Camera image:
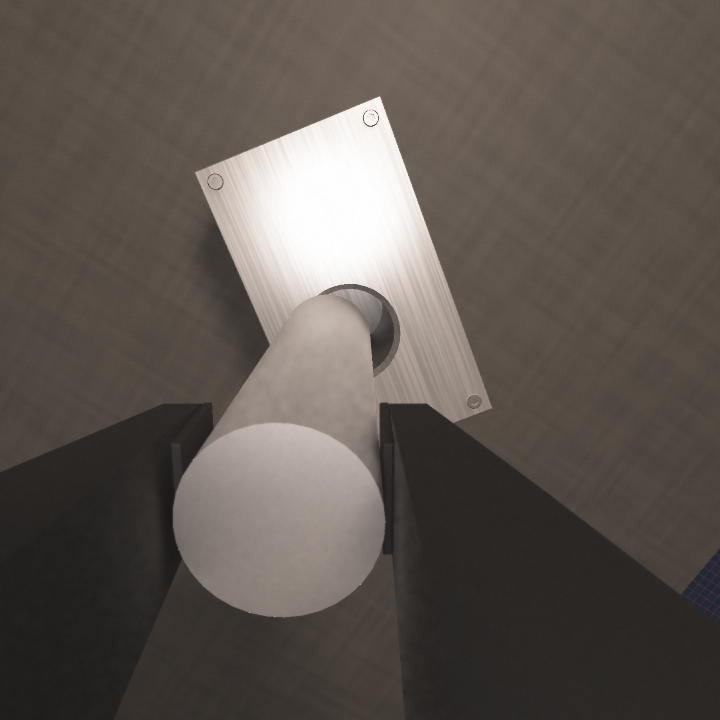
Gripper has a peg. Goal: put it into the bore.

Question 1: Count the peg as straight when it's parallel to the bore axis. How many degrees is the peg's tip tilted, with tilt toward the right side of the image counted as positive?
2°

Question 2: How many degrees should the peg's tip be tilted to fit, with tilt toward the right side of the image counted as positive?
-2°

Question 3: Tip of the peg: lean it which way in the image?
Left

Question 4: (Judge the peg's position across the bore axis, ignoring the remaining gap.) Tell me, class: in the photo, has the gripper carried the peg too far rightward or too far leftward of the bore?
It has carried it too far leftward.
